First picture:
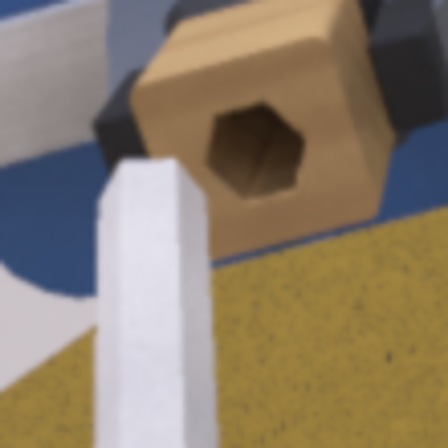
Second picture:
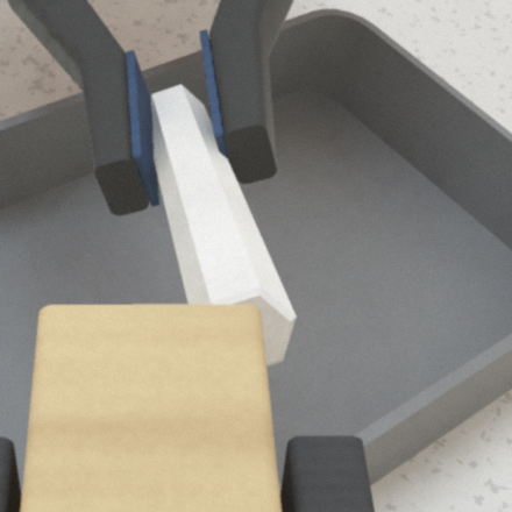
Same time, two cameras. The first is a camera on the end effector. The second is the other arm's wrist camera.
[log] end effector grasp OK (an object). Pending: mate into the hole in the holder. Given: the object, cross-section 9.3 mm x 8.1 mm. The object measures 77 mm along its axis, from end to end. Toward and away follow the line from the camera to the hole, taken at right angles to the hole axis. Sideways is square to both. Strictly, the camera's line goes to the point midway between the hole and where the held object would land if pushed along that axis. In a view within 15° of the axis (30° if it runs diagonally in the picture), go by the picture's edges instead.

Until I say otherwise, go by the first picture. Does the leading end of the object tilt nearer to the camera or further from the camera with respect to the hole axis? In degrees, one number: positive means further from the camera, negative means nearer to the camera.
-11

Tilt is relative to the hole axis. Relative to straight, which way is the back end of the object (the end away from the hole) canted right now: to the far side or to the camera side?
Far side

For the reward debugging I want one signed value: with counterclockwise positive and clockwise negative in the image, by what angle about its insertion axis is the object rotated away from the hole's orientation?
-17°

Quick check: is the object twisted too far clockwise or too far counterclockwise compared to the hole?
clockwise

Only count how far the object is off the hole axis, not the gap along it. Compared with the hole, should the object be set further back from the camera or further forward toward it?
Further forward

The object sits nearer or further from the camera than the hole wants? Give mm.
Further, 6 mm.

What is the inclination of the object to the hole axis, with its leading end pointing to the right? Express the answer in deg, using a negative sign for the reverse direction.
-16

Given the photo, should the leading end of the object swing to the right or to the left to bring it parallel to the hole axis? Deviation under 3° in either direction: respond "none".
right
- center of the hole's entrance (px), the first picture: (255,153)
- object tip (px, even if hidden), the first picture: (152,195)
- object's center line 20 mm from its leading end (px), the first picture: (154,340)
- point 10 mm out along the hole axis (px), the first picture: (240,187)
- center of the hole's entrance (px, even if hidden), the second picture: (150,374)
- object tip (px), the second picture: (248,334)
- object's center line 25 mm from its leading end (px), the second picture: (215,236)
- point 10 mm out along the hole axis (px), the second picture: (149,296)
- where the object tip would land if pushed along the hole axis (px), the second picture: (251,374)
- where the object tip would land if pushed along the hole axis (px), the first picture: (162,178)

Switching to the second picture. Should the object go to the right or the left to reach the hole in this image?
The left

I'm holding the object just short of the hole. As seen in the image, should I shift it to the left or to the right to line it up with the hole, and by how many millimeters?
To the left, 9 mm
